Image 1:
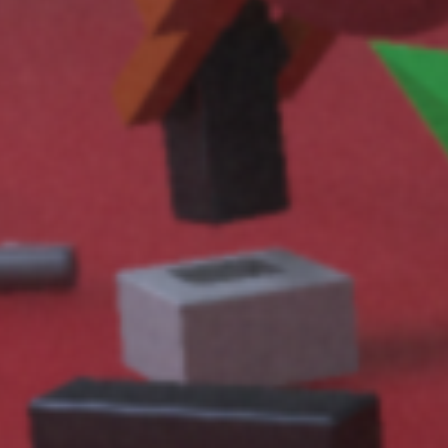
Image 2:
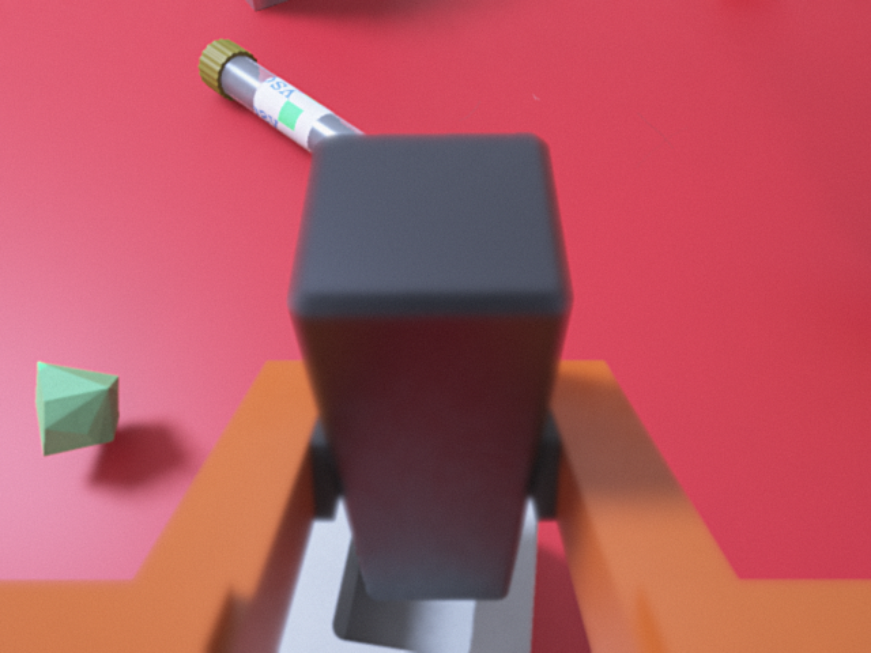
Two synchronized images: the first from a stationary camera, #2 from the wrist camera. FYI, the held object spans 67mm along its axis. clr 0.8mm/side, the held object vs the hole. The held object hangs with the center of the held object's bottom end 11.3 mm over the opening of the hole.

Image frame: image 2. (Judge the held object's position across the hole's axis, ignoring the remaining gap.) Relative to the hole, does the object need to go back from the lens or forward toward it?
Forward toward the lens, 3.2 mm.

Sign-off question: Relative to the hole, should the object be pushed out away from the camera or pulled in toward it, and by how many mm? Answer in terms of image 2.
In toward the camera, 3.2 mm

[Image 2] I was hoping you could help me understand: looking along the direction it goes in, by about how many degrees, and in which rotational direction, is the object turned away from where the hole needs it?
8° counterclockwise

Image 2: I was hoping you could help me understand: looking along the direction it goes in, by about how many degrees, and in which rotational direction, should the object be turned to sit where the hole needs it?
8° clockwise

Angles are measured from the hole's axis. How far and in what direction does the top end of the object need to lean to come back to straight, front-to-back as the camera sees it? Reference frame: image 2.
4° toward the camera

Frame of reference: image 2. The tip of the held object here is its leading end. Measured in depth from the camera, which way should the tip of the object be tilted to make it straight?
Away from the camera

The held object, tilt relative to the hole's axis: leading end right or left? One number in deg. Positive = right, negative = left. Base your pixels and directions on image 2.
1
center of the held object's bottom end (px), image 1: (231, 216)
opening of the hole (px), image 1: (224, 271)
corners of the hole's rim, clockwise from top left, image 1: (162, 270), (253, 256), (289, 271), (195, 286)
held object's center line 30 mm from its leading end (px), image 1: (217, 83)
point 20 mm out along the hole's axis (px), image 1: (218, 183)
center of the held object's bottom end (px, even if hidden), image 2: (438, 533)
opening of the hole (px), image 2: (410, 577)
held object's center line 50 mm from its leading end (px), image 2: (433, 335)
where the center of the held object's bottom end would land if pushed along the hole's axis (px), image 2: (437, 556)
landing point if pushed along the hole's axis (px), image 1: (235, 265)

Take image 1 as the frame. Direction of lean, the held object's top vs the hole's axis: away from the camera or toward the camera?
away

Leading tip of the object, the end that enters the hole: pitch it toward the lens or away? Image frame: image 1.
Away
